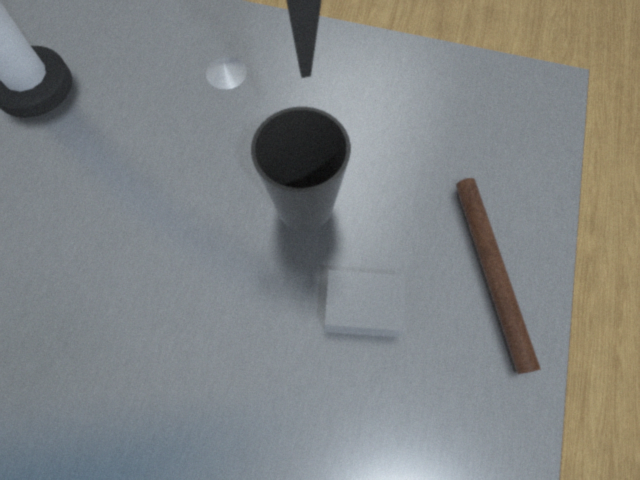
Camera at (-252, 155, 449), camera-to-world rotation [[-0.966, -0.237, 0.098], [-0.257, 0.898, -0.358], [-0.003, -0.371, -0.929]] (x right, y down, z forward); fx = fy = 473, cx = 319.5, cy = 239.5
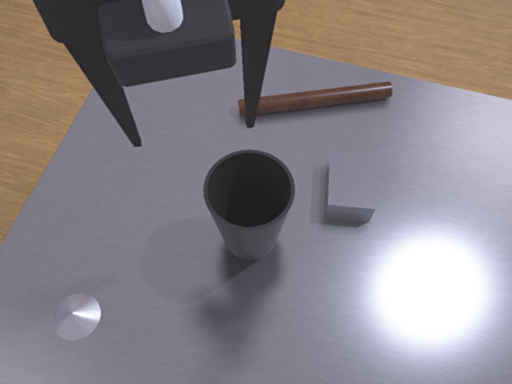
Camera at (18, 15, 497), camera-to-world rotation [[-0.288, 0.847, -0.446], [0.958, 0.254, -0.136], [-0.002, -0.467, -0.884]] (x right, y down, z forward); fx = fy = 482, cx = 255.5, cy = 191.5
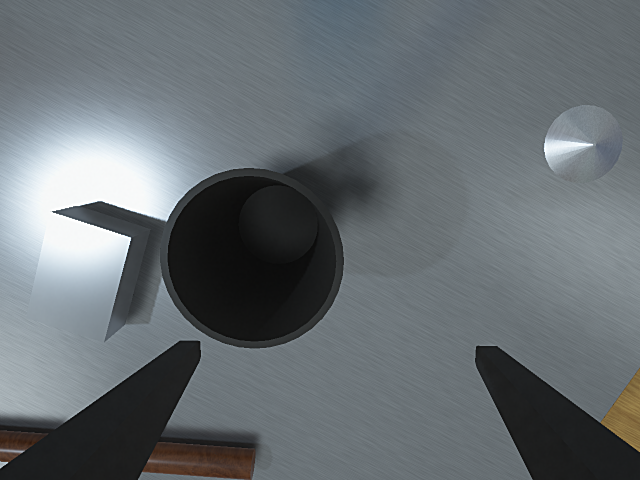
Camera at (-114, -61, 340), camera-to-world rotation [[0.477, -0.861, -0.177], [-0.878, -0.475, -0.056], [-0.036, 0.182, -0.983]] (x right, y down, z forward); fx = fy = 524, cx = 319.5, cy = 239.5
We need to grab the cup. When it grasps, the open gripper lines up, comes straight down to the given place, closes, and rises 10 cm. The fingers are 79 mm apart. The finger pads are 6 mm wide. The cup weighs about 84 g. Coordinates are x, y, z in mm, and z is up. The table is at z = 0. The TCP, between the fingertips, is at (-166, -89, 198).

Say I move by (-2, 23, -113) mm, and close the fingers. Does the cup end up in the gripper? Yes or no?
Yes

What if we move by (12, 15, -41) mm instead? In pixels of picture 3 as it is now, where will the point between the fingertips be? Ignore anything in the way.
(317, 258)

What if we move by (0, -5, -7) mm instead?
(350, 349)

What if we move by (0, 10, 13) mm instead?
(303, 352)

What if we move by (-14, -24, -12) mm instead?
(381, 409)

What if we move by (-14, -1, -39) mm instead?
(320, 341)

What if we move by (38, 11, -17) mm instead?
(366, 212)

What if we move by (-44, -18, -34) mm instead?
(322, 437)
